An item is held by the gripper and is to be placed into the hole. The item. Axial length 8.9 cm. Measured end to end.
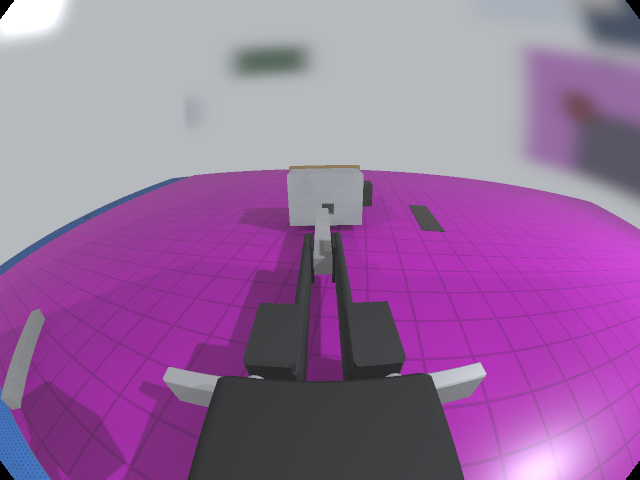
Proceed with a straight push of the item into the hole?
Not yet. Move the item 5.3 mm to the right. Then push it straight in.
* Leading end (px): (322, 213)
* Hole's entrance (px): (328, 209)
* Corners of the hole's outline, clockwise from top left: (322, 203), (333, 203), (333, 214), (322, 214)
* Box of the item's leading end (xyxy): [316, 207, 328, 218]
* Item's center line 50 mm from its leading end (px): (322, 236)
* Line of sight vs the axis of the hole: 18°
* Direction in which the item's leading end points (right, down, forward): [0.00, -0.42, 0.91]
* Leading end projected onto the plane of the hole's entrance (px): (322, 209)
